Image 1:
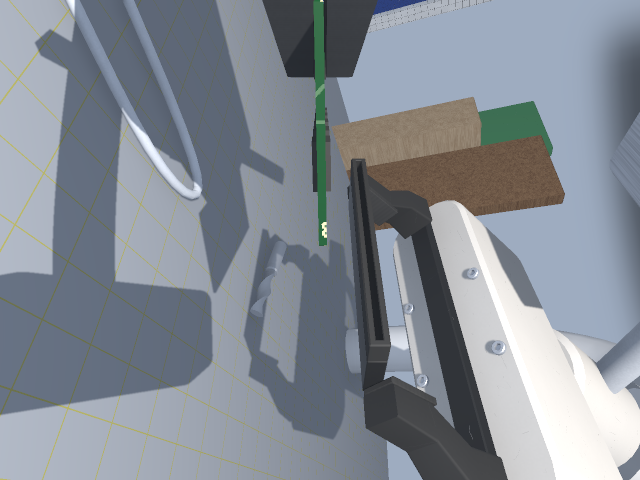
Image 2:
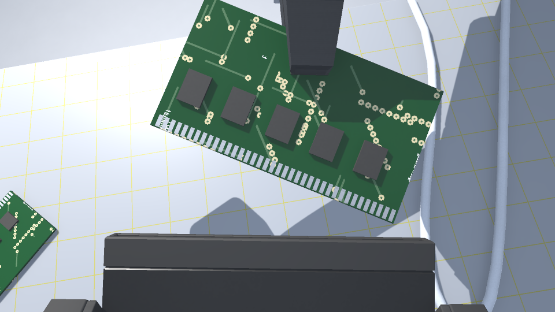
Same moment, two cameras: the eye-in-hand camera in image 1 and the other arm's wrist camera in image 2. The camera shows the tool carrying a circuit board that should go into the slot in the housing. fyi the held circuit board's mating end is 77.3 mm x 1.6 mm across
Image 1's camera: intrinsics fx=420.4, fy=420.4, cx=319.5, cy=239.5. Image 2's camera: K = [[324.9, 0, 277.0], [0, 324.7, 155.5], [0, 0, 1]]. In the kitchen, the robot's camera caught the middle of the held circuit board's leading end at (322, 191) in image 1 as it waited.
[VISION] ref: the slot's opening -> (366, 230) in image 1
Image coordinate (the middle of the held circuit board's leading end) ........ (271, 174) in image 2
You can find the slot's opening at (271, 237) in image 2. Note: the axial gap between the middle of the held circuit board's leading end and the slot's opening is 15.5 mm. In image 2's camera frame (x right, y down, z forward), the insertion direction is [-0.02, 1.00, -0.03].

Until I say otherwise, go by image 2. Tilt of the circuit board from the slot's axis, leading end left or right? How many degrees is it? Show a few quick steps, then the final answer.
Leading end at (271, 174)
30 mm back along its center line: (309, 82)
If it were straight, that would be at (273, 74)
The difference has a component of 35.9 px right
At about 3.33 px/mm, that's 35.9 / 3.33 = 10.8 mm
Its rear end leans asin(10.8 / 30) = 21° that way, so its leading end points left
Answer: left, 21 degrees

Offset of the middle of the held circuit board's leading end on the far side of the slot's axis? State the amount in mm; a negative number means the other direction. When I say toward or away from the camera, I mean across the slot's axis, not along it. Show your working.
Image 2: leading end at (271, 174), slot at (271, 237)
Image 1: leading end at (322, 191), slot at (366, 230)
Let g be the gap along the axis, d the offset away from image 2's camera, and s the offset to the right in image 2
s ≈ -0.2 mm
In image 2 it looks 18.1 mm out along the axis: 0.98 g + 0.21 d = 18.1
In image 1 it looks -13.6 mm across the axis (right is positive): -0.99 d - 0.15 s = -13.6
Solving: g = 15.5 mm, d = 13.8 mm
Answer: 13.8

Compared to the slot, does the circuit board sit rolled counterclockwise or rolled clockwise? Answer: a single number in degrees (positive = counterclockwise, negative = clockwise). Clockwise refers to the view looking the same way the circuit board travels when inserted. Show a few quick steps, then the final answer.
Across its leading end, its midline runs from (156, 127) to (387, 221)
Matched to the slot, that would run from (156, 127) to (387, 221)
So it's rolled about 0°
Answer: 0

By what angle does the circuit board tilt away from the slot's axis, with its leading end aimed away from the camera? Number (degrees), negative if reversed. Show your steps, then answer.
If it were straight, the circuit board would be seen about 89° from end-on
It's seen about 90° from end-on
Its rear end leans 90 - 89 = 1° away from the camera, so its leading end points towards the camera
Answer: -1

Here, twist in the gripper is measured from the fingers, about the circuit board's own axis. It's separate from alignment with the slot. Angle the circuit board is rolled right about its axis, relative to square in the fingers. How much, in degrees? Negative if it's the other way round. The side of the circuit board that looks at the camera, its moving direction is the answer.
0
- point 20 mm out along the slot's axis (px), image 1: (372, 177)
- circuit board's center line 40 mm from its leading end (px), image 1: (319, 34)
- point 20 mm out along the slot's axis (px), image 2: (272, 158)
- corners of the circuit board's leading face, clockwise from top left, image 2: (155, 127), (157, 127), (386, 221), (388, 221)
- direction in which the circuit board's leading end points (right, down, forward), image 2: [-0.38, 0.92, -0.06]
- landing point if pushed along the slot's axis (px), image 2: (270, 227)
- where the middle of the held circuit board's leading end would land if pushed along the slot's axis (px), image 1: (322, 231)
